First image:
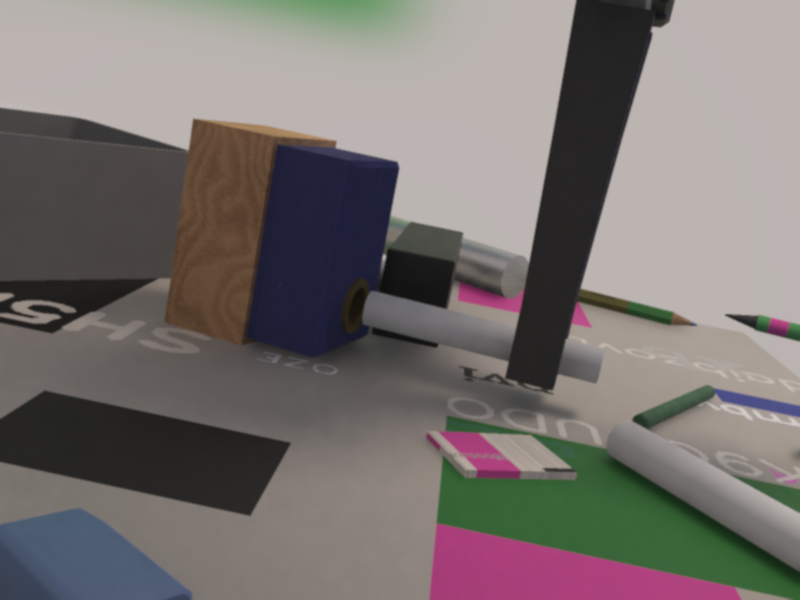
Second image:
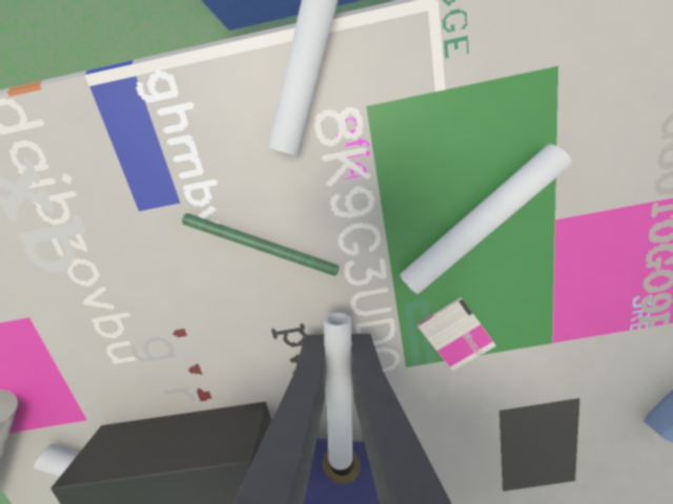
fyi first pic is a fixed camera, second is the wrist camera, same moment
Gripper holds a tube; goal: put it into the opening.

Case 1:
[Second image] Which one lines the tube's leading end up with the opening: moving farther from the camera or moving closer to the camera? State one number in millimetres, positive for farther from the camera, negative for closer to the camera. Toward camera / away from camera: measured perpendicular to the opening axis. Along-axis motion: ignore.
0
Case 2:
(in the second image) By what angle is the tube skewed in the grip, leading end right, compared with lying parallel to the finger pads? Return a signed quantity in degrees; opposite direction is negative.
0
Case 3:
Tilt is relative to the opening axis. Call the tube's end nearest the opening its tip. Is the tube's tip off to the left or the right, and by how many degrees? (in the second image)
The right, 7°
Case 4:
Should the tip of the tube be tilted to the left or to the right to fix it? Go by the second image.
The tip should be tilted to the left.
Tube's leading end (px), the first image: [368, 307]
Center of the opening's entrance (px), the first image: [357, 306]
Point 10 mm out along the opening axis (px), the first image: [385, 314]
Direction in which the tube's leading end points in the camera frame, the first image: [-0.95, -0.24, 0.21]
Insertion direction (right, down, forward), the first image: [-0.91, -0.25, 0.32]
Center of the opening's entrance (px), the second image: [341, 462]
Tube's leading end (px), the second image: [340, 457]
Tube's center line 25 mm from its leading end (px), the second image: [339, 417]
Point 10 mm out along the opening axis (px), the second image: [343, 447]
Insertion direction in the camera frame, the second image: [-0.10, 0.95, 0.30]
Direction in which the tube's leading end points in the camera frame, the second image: [0.02, 0.95, 0.30]
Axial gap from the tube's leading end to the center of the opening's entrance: 3 mm
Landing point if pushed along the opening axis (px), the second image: [339, 463]
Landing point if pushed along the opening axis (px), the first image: [358, 305]
